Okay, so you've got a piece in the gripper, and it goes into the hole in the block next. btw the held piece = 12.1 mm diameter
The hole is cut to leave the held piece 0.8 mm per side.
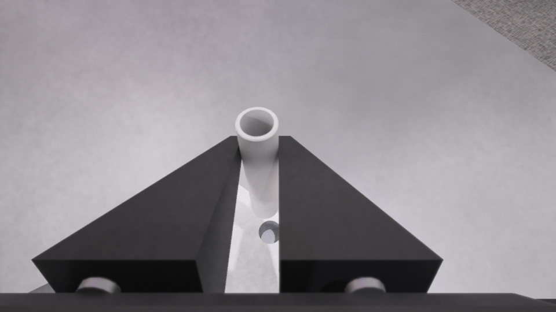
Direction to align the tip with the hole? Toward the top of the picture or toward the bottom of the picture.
down

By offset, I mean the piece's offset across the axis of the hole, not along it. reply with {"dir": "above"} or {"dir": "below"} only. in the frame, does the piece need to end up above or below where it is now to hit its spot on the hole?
{"dir": "below"}

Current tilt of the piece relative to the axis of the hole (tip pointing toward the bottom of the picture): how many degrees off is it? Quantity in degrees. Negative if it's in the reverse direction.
5

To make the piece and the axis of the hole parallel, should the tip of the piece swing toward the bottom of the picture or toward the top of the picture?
up
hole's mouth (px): (270, 231)
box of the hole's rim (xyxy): [258, 220, 281, 243]
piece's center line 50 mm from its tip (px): (259, 145)
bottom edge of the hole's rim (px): (270, 243)
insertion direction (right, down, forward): [0.00, 0.45, 0.89]
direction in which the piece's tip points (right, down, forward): [0.00, 0.53, 0.85]
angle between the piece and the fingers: 65 degrees

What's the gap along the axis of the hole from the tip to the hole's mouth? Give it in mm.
Hard to tell when looking along the axis: about 37 to 56 mm. A look from the side would settle it.
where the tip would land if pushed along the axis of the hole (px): (268, 227)
